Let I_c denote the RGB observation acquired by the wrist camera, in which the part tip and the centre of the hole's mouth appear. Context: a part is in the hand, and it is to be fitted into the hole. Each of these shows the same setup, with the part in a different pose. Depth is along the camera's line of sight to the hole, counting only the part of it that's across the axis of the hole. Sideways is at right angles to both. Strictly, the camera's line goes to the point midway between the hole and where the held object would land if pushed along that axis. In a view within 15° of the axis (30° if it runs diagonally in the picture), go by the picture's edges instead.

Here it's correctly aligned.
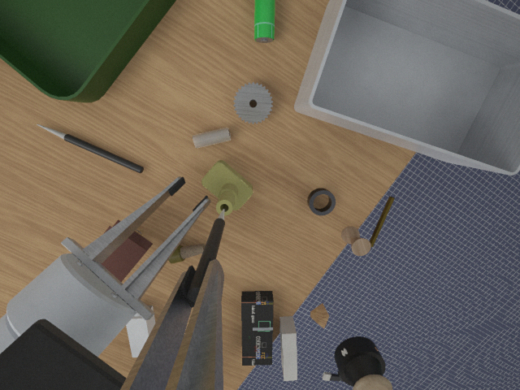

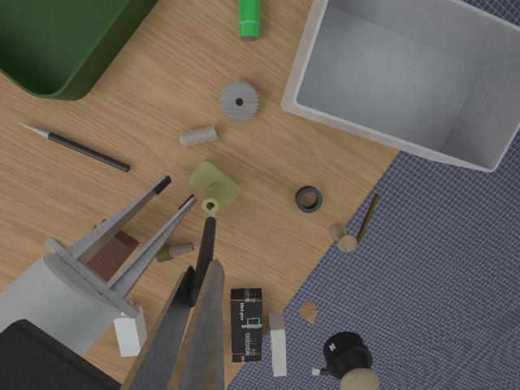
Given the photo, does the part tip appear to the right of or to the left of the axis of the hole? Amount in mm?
2.4 mm right
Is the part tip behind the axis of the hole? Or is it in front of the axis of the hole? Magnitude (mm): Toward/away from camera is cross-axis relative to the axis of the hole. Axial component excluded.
2.1 mm in front
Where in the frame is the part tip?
(213, 207)

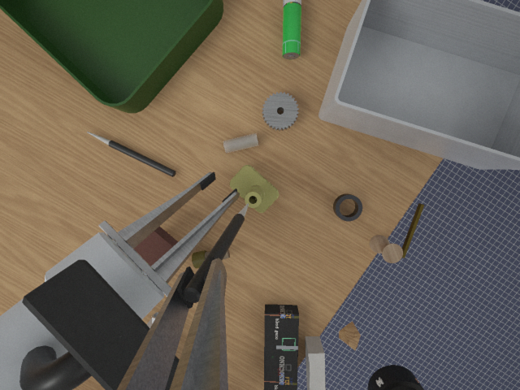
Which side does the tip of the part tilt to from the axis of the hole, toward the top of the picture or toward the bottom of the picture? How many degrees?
12° up
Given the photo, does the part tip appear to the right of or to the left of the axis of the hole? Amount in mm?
3.0 mm left
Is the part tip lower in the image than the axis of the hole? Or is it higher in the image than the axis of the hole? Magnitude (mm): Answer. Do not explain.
1.7 mm lower
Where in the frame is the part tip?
(248, 204)

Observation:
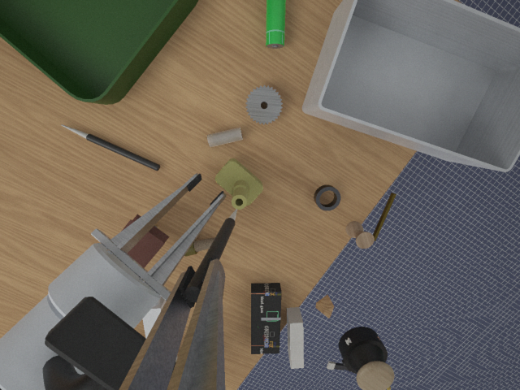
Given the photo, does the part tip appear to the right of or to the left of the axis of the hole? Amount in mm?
1.1 mm left
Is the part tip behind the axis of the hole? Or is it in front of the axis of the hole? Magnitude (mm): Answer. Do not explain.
0.5 mm in front
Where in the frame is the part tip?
(236, 209)

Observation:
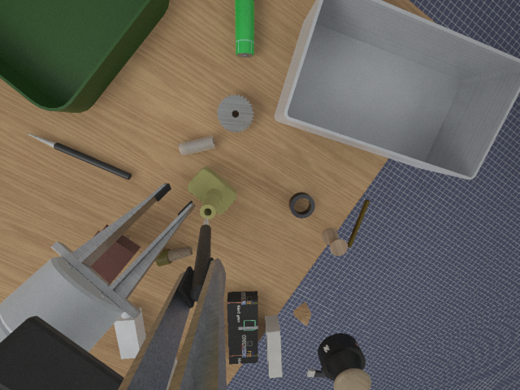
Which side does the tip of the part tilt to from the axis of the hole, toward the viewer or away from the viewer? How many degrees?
5° away
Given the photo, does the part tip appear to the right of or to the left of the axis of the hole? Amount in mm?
0.9 mm right
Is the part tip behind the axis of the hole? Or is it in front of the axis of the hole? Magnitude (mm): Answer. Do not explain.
2.1 mm in front
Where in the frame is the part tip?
(206, 217)

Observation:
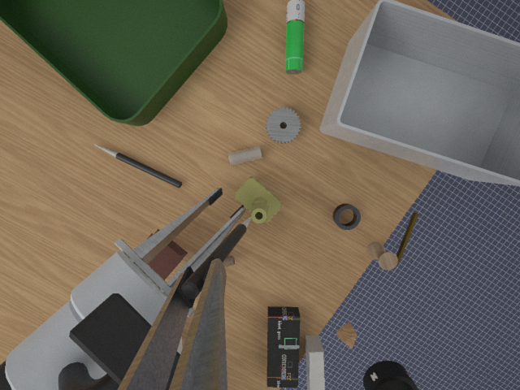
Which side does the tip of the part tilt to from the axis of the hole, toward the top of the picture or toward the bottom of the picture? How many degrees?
3° up
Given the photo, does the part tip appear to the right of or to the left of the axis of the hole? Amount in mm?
6.0 mm left
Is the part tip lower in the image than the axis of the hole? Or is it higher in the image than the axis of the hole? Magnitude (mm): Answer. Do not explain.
4.0 mm higher
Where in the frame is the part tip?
(250, 217)

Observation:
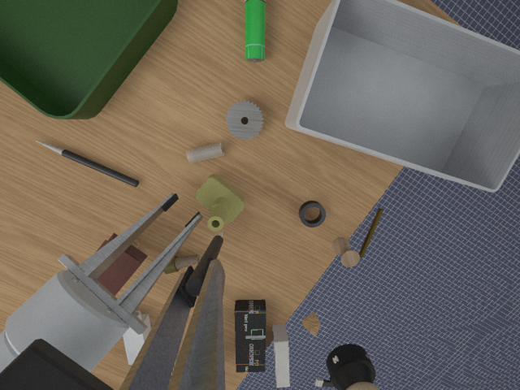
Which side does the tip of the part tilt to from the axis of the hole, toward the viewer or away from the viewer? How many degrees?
12° away
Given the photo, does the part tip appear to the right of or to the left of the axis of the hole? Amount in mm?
7.3 mm right
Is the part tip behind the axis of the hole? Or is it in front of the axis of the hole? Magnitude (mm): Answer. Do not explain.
0.9 mm behind
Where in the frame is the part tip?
(222, 232)

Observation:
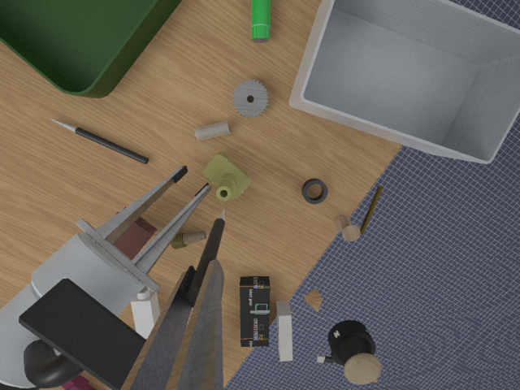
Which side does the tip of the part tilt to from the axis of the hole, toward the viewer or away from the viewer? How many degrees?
0°
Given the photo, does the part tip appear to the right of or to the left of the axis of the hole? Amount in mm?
4.6 mm right
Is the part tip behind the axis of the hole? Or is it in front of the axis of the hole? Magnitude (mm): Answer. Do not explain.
4.7 mm behind
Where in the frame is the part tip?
(223, 209)
